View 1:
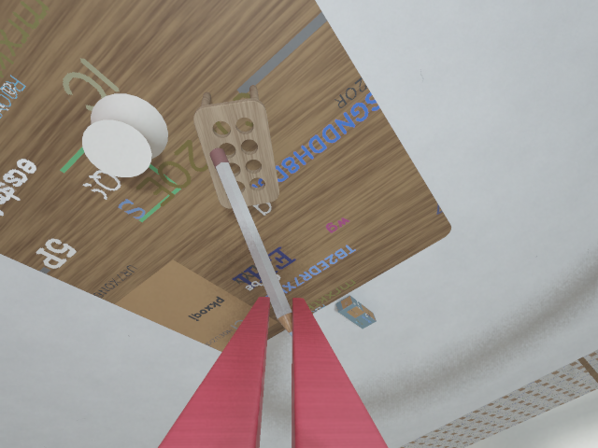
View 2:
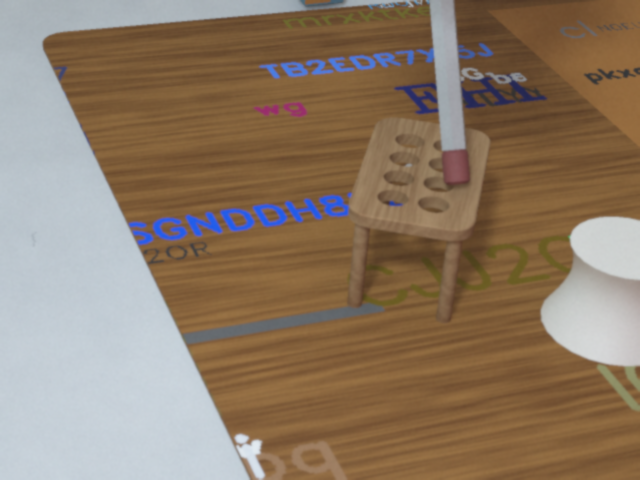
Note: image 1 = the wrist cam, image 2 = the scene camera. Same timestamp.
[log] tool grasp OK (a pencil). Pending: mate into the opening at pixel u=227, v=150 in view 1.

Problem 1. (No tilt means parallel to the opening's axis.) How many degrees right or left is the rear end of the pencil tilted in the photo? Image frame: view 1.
21.5° right.
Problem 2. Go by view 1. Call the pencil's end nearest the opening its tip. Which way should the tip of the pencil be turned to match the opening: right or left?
Right
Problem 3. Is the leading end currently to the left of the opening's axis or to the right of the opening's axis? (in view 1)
Left
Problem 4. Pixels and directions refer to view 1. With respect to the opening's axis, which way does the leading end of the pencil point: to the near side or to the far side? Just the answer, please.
Near side
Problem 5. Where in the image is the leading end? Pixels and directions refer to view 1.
[216, 151]
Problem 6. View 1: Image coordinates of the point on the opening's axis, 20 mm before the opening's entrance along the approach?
[226, 167]
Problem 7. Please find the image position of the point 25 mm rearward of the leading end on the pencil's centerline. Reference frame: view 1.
[230, 185]
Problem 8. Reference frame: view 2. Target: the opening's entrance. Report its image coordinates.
[438, 184]
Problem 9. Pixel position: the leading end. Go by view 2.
[457, 184]
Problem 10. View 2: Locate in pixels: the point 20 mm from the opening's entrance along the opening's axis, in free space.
[446, 131]
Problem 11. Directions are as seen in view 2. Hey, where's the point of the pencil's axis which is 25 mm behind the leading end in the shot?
[450, 108]
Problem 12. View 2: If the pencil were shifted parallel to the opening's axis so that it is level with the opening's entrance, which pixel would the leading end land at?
[456, 189]
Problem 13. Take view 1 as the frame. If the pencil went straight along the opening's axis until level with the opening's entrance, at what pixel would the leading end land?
[216, 150]
